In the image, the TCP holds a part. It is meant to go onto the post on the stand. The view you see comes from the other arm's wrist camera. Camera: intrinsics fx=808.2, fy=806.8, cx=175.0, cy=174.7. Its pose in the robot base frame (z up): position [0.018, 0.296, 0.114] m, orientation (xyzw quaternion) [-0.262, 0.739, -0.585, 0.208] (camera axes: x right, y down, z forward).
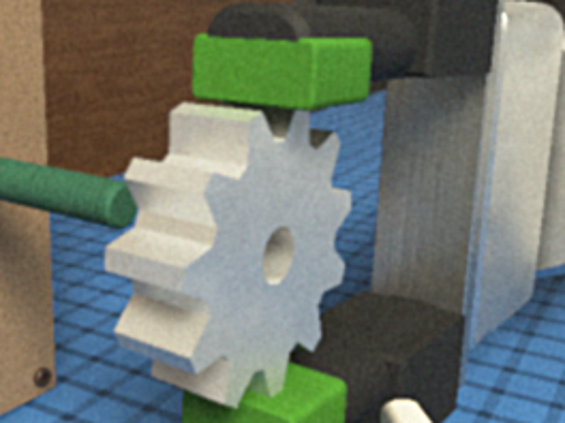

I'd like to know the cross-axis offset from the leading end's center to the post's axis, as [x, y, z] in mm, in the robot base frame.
[0.0, -1.0, 2.0]

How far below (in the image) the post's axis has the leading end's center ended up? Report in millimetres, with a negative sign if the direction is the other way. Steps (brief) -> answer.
Leading end at [204, 237], post at [124, 206]
Gap along the axis ≈ 19.8 mm
Pushed straight on, it lands at [121, 217]
Its miss has a component of 11.8 px down in the image
Scale that way ≈ 5.27 px/mm
Offset = 11.8 / 5.27 = 2.2 mm
=> 2.2

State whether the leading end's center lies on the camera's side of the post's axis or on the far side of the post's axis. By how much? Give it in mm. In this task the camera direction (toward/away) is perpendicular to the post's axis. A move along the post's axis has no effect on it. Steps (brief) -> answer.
Leading end at [204, 237], post at [124, 206]
Gap along the axis ≈ 19.8 mm
Pushed straight on, it lands at [121, 217]
Its miss has a component of 0.7 px towards the camera
Scale that way ≈ 3.46 px/mm
Offset = 0.7 / 3.46 = 0.2 mm
=> Camera's side, 0.2 mm

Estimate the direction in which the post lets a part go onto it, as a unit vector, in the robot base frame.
[1.00, 0.00, 0.00]

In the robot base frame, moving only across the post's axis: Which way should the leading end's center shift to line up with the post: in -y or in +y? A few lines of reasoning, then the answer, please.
Move down in the image ≈ -2.2 mm, along [0.00, 0.36, -0.93]
Move away from the camera ≈ 0.2 mm, along [0.00, -0.93, -0.36]
y: -2.2 × 0.36 + 0.2 × -0.93 = -1.0 mm
=> -y

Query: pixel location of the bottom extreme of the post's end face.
[120, 226]

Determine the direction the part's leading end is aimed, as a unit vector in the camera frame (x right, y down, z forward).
[-0.78, -0.14, 0.61]

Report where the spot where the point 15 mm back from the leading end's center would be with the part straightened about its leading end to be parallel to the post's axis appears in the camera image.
[278, 255]

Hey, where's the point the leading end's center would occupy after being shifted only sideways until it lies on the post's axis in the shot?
[208, 225]
